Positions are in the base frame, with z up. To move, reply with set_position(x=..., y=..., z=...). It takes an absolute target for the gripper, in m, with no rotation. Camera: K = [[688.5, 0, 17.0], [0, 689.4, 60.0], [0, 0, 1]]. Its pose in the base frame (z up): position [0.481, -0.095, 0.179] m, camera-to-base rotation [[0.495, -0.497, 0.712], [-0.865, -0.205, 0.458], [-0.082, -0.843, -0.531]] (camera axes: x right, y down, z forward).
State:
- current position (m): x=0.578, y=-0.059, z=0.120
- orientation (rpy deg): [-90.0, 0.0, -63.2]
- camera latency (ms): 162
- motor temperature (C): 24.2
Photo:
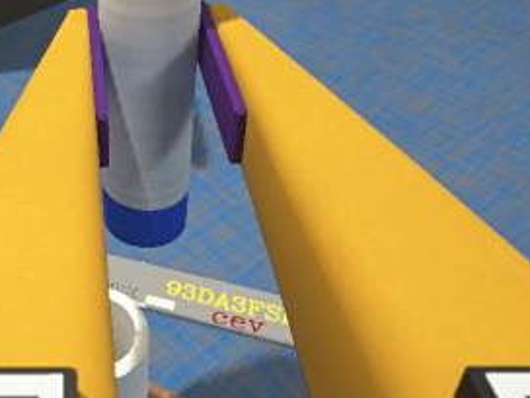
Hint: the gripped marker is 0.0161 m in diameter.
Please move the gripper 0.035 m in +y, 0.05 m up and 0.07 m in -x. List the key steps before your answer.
Now at x=0.578, y=-0.059, z=0.120
Move by x=-0.070, y=0.035, z=0.050
x: 0.578 - 0.070 = 0.508
y: -0.059 + 0.035 = -0.024
z: 0.120 + 0.050 = 0.170
=> set_position(x=0.508, y=-0.024, z=0.170)

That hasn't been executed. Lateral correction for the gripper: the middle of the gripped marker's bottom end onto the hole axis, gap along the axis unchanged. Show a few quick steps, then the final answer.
Now at x=0.578, y=-0.059, z=0.120
Move by x=-0.008, y=0.008, z=0.000
x: 0.578 - 0.008 = 0.570
y: -0.059 + 0.008 = -0.051
z: 0.120 + 0.000 = 0.120
=> set_position(x=0.570, y=-0.051, z=0.120)

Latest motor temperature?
24.2 C
